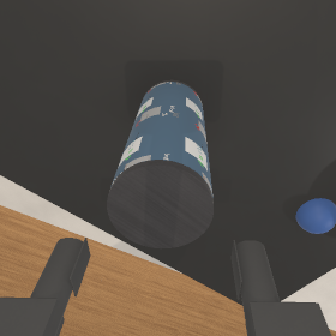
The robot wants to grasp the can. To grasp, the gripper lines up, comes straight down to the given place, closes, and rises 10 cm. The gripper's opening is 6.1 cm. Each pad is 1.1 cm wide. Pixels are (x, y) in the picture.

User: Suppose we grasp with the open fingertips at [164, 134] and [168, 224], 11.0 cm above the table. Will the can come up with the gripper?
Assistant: Yes.
